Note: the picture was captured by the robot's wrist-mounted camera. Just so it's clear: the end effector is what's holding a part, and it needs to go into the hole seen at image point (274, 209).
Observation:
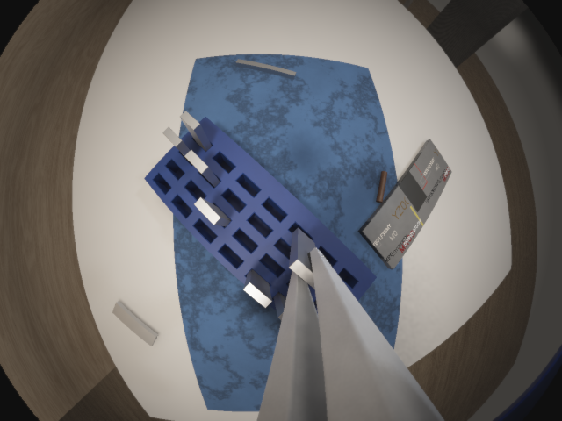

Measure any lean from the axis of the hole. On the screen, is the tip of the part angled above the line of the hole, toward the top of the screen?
Yes

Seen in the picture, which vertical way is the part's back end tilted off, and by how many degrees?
Down, 15.3°

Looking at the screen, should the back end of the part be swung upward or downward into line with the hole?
upward

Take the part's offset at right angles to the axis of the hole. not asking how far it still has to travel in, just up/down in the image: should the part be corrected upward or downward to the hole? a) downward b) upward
b

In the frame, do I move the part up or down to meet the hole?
up

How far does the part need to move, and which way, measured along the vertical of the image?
24.1 mm toward the top

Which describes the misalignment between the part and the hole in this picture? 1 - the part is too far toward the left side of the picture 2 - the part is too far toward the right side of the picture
2

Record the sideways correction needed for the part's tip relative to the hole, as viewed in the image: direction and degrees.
Left, 10.9°

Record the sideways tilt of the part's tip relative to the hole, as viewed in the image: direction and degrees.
Right, 10.9°

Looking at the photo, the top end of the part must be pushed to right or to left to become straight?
right
